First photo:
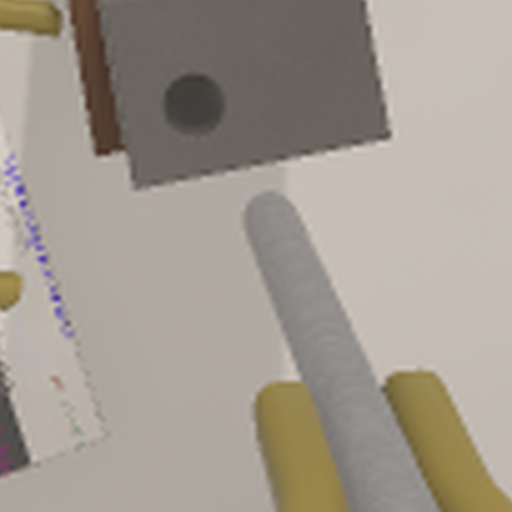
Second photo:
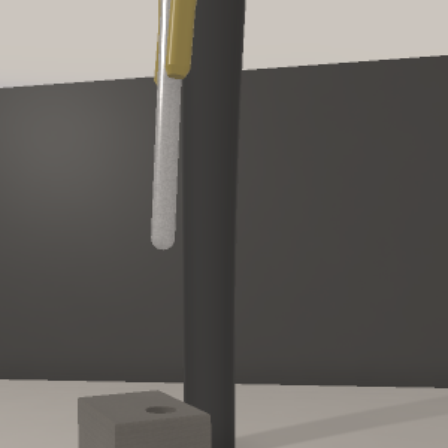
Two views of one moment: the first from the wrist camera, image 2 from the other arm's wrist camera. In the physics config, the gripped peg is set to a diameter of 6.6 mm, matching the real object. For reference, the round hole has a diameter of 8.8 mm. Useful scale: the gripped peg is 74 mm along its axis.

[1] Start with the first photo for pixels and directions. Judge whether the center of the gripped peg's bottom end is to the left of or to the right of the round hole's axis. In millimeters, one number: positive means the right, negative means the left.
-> +4.4

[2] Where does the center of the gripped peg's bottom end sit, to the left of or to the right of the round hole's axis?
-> right

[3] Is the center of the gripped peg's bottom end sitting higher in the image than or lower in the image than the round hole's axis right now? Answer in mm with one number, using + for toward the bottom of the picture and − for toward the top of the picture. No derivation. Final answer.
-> +1.9

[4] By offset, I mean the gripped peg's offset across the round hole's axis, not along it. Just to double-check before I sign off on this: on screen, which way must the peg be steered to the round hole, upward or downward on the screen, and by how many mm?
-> Upward, 1.9 mm

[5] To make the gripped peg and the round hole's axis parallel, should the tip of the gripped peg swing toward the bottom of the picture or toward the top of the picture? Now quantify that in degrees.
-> down, 4 degrees
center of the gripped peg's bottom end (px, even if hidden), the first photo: [266, 211]
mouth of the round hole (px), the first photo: [194, 106]
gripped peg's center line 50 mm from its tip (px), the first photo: [352, 413]
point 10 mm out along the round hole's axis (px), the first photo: [201, 123]
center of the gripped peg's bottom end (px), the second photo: [162, 249]
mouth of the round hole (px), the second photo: [161, 409]
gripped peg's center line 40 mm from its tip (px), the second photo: [168, 105]
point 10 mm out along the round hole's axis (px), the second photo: [160, 373]
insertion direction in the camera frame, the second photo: [0.02, 1.00, 0.04]
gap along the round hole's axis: 44.0 mm
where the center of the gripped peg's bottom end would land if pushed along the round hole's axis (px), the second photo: [164, 405]
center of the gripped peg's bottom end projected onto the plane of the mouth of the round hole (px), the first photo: [224, 119]

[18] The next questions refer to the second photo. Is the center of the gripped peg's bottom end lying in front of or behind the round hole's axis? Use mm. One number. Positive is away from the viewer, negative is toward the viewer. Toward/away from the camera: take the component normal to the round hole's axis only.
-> +4.6

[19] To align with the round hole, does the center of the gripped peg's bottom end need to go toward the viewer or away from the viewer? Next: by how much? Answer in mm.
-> toward, 4.6 mm
